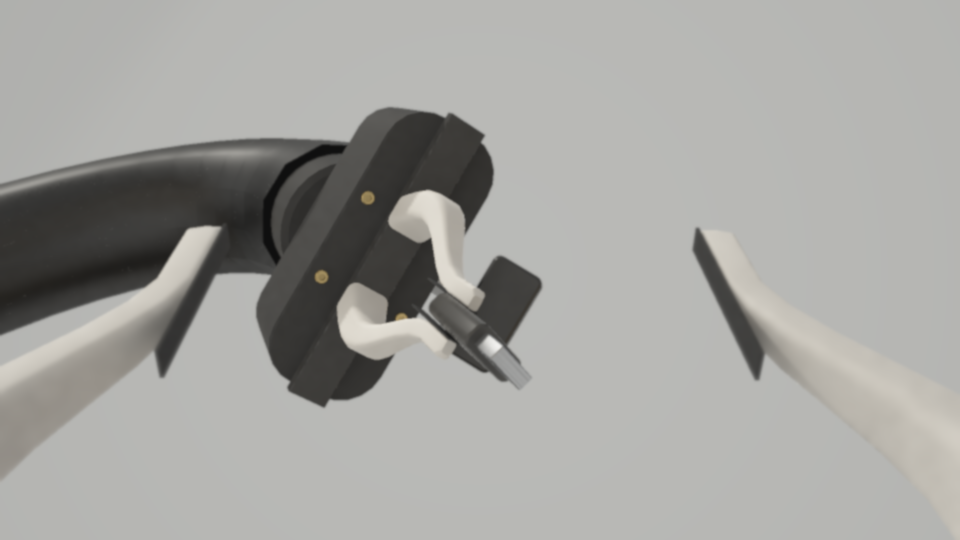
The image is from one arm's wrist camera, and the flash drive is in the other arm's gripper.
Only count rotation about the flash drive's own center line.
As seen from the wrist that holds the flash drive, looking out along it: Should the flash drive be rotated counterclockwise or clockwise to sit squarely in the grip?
clockwise
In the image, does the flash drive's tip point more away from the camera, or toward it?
toward
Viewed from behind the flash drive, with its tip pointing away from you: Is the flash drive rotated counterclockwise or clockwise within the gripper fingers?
counterclockwise
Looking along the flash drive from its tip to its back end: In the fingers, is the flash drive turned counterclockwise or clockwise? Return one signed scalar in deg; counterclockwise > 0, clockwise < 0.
-17
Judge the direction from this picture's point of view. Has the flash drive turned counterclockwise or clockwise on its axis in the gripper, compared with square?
clockwise
